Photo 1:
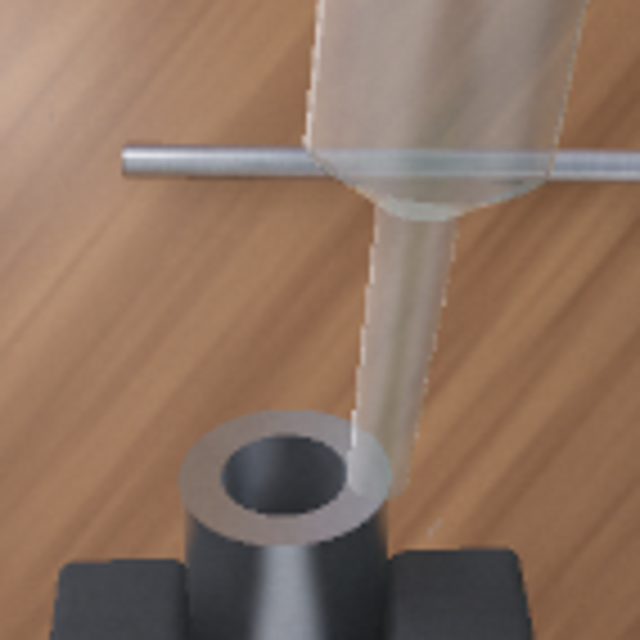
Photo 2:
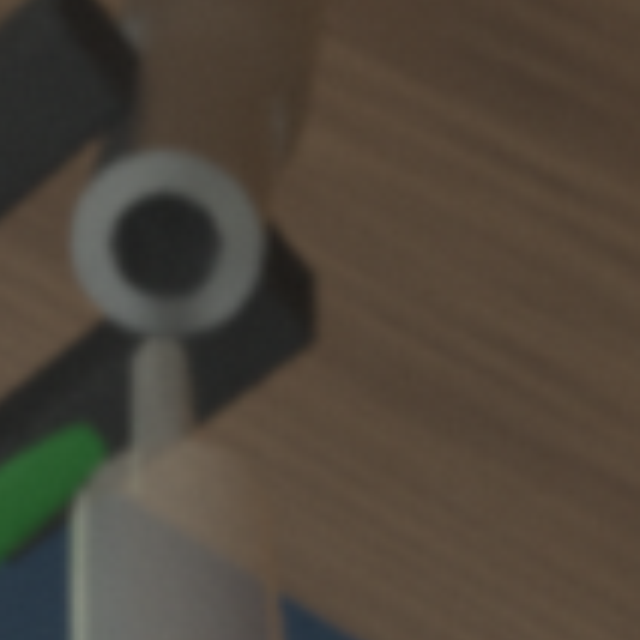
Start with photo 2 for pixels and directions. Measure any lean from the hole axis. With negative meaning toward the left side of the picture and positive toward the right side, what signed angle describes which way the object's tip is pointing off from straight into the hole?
-8°
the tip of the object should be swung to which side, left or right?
right
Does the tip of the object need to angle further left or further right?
Further right
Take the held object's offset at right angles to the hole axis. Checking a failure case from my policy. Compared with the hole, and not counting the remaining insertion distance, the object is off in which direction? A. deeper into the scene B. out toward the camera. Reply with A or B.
A
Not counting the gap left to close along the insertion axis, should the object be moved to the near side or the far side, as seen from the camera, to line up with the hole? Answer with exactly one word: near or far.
near
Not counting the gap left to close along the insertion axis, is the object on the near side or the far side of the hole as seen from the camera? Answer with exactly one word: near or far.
far
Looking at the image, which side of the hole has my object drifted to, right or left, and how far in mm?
Right, 2 mm
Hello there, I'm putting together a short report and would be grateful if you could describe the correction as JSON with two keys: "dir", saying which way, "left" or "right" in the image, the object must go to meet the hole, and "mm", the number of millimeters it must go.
{"dir": "left", "mm": 2}
